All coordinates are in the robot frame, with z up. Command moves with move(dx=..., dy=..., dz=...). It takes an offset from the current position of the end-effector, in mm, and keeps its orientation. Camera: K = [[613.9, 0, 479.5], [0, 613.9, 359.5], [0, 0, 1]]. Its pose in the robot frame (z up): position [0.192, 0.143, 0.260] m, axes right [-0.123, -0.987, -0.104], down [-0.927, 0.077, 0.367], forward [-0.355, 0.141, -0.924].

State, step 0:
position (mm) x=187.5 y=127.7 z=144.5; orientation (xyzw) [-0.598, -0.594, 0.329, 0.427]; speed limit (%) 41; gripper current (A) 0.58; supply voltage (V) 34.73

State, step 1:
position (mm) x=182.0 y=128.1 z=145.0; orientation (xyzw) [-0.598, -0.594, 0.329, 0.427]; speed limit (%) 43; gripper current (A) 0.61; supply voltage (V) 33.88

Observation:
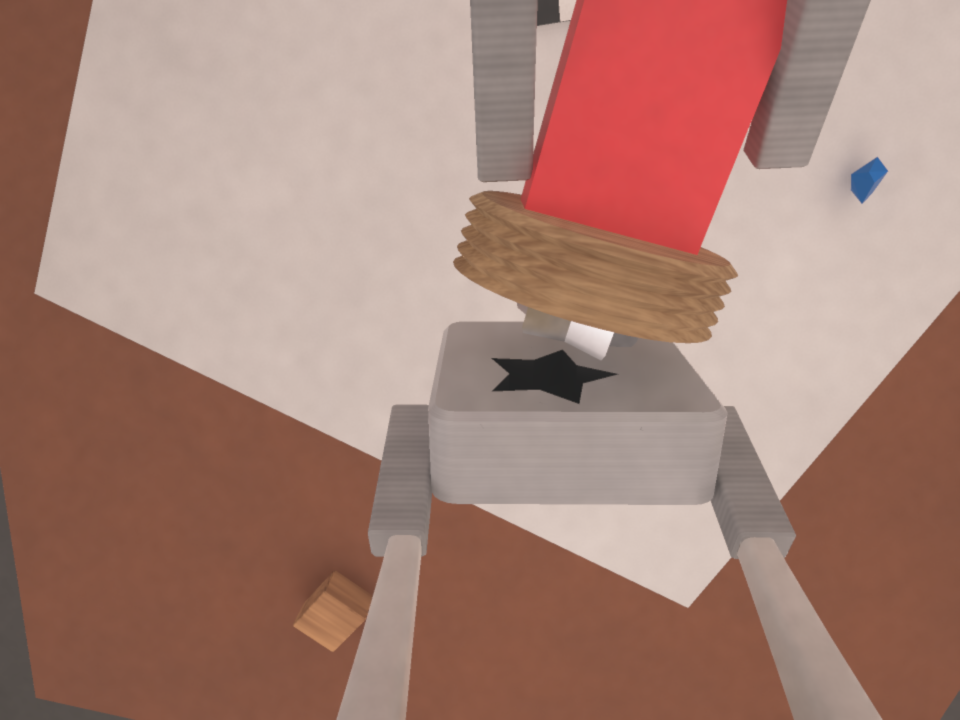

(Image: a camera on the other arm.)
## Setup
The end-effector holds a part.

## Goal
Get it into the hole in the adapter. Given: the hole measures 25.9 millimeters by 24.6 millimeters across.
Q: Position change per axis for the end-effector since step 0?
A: x=-5.5 y=0.4 z=0.5
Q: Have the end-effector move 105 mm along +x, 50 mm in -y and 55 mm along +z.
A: move(dx=105.0, dy=-50.0, dz=55.0)
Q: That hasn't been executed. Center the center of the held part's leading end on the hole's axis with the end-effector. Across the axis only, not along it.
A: move(dx=0.4, dy=3.9, dz=3.9)
